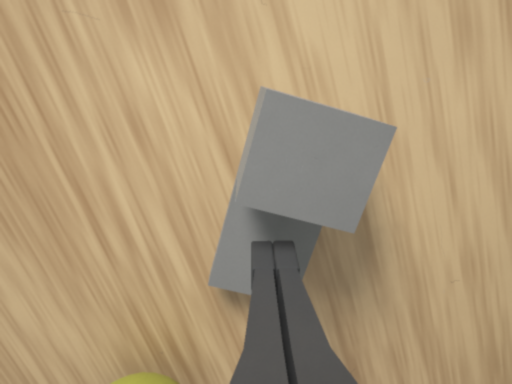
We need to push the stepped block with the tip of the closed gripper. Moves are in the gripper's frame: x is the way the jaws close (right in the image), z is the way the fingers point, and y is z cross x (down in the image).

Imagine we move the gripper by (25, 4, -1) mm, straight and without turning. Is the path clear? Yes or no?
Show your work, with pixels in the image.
Path of the gripper's tip: (271, 258) to (331, 266)
Height above the table: 30 mm to 30 mm
Nothing is in the way.
Answer: Yes
